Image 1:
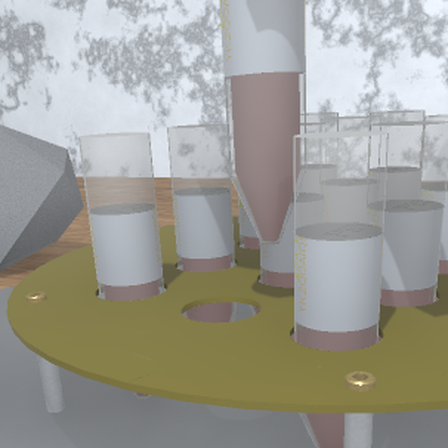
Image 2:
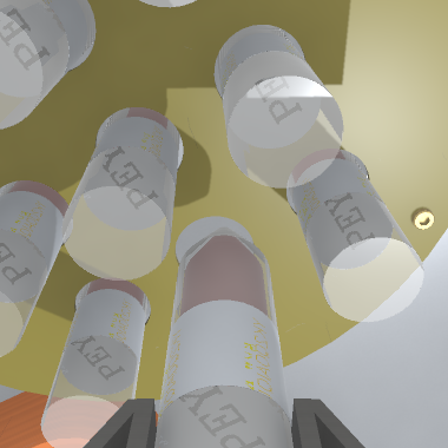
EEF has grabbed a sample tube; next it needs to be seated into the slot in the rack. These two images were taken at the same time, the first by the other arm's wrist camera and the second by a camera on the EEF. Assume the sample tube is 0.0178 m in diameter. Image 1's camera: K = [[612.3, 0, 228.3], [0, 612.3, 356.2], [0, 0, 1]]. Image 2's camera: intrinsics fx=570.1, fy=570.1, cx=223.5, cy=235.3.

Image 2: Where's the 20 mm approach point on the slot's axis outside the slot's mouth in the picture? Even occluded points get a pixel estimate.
(217, 297)

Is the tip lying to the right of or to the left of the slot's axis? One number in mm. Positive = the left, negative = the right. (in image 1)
-13

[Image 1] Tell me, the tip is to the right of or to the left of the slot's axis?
Right

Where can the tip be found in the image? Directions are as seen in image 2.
(224, 235)

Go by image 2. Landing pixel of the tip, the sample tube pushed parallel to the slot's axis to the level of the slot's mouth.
(221, 205)

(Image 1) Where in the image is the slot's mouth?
(221, 308)

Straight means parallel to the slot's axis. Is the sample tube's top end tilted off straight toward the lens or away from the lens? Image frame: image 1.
Away from the lens, 2 degrees.

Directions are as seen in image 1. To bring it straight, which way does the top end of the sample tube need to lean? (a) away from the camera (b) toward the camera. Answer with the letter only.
b

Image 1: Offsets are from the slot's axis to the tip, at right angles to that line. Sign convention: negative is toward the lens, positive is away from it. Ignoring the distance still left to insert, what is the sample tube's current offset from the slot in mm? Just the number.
3

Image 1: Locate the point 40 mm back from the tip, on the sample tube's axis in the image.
(264, 58)

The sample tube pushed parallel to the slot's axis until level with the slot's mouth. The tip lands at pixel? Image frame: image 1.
(271, 303)

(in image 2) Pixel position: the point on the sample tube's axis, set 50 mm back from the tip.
(224, 407)

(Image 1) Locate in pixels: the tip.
(270, 243)

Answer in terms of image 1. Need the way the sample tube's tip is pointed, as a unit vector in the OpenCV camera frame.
[0.06, 0.93, 0.36]

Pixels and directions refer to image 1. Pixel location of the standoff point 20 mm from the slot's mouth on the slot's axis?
(216, 227)

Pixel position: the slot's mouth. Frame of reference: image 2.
(214, 251)

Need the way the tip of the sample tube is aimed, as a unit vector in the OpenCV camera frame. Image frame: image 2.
[0.00, -0.48, 0.88]

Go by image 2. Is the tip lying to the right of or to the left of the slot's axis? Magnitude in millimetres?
Right, 2 mm
